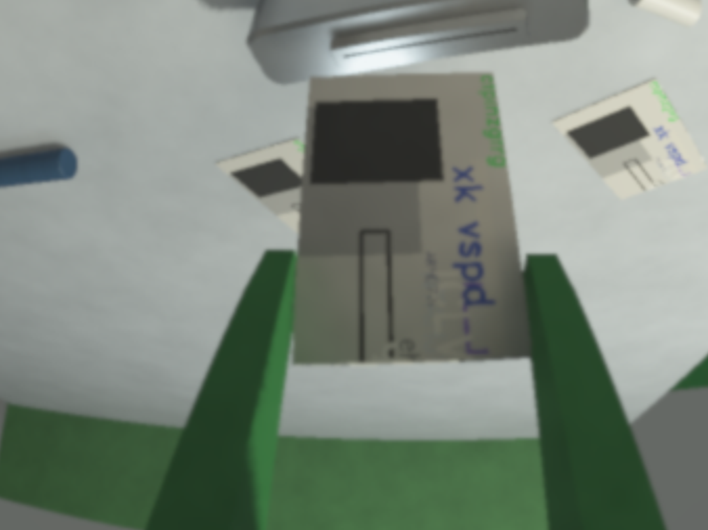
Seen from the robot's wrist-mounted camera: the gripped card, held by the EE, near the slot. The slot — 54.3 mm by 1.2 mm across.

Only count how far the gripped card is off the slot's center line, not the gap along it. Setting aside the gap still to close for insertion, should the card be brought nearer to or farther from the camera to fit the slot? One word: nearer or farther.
nearer

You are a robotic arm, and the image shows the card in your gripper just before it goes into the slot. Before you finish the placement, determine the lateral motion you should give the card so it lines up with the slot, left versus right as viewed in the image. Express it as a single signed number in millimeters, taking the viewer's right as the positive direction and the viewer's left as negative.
+8 mm

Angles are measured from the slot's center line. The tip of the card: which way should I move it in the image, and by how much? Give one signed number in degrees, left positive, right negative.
-3°

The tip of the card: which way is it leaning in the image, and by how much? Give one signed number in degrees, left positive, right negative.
3°

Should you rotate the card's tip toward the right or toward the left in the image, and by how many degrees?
Toward the right, 3°

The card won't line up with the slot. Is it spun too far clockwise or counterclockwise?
It's spun 14° too far clockwise.
